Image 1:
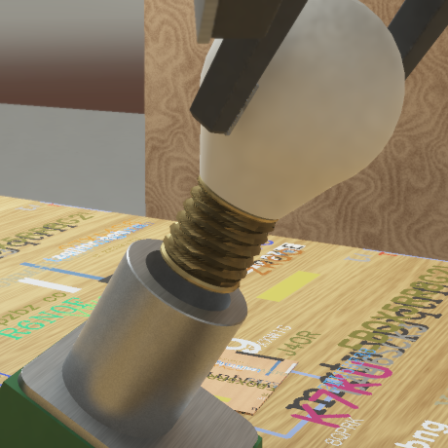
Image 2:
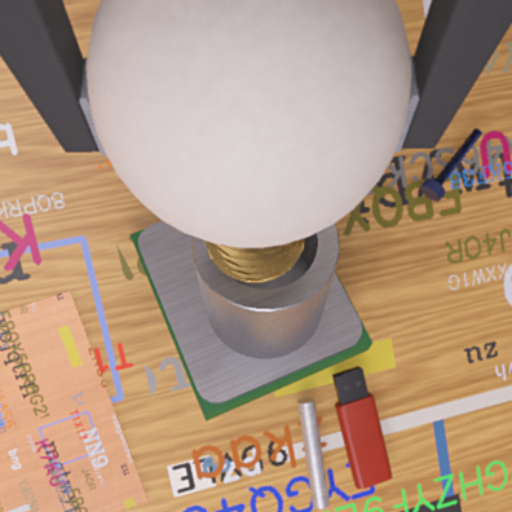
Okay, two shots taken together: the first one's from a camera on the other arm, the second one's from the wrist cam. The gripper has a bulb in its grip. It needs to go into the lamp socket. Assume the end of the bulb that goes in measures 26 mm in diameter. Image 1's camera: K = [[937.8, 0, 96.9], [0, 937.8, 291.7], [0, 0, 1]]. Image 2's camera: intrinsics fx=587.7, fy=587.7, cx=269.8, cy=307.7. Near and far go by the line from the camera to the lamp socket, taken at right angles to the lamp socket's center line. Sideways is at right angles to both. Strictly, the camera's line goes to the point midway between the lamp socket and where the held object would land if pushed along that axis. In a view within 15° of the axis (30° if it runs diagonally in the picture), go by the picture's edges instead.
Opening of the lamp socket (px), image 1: [188, 279]
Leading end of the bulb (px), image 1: [198, 268]
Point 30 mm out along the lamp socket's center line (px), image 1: [241, 194]
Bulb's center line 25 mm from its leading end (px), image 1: [240, 195]
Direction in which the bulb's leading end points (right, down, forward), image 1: [-0.41, 0.79, 0.46]
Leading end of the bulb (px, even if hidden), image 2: [255, 238]
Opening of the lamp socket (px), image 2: [265, 241]
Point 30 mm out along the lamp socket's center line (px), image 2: [267, 177]
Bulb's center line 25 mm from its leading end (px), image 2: [253, 189]
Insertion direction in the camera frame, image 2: [-0.02, 0.35, 0.94]
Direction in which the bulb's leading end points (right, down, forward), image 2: [-0.01, 0.32, 0.95]
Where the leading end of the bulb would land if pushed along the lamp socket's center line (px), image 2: [255, 244]
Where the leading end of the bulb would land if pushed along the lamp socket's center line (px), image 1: [192, 277]
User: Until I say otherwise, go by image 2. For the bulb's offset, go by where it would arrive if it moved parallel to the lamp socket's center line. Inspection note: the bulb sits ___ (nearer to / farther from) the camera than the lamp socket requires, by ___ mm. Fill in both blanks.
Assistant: Nearer to, 1 mm
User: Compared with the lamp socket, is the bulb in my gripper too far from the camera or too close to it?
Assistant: It's too close to the camera.
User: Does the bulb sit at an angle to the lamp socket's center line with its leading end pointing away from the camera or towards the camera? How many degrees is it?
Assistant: Away, 2 deg
